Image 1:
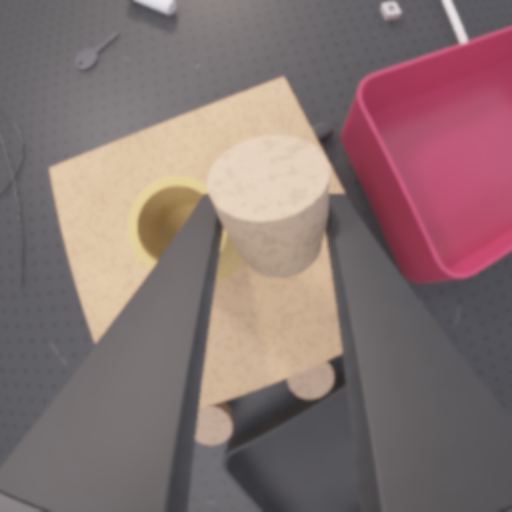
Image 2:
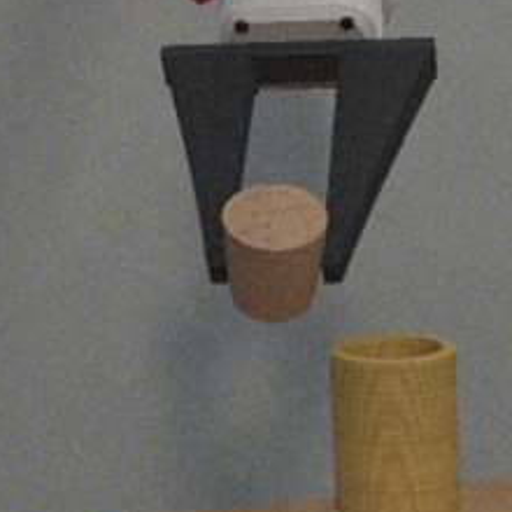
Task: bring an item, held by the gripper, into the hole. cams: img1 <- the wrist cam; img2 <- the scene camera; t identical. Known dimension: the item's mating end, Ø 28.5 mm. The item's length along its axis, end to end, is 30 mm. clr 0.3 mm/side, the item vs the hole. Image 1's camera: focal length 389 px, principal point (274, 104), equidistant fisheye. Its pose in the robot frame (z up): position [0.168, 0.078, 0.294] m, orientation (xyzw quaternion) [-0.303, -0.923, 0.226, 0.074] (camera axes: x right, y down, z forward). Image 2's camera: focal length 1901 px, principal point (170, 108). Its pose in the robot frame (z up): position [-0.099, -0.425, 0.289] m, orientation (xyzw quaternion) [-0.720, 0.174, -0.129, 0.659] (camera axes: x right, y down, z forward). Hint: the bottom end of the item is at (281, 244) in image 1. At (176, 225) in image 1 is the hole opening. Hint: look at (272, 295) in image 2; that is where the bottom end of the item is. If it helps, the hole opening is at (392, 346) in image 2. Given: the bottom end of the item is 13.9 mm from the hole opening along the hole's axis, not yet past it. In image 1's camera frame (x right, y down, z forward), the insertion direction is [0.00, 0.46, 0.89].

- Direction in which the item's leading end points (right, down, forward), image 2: [0.01, 0.82, 0.58]
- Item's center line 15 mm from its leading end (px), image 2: (273, 255)
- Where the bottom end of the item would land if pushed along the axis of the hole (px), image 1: (280, 249)
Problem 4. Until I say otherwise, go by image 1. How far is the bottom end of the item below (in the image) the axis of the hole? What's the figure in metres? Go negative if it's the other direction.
0.007
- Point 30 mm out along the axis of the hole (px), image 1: (150, 206)
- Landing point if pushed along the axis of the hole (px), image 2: (274, 341)
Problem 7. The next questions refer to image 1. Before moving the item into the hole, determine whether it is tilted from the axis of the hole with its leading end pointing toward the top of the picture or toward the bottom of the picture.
Down
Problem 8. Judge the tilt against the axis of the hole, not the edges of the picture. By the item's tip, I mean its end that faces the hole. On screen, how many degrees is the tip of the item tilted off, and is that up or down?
28.7°, down
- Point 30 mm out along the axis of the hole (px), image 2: (389, 244)
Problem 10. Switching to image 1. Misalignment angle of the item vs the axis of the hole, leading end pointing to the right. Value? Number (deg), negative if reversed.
7.2
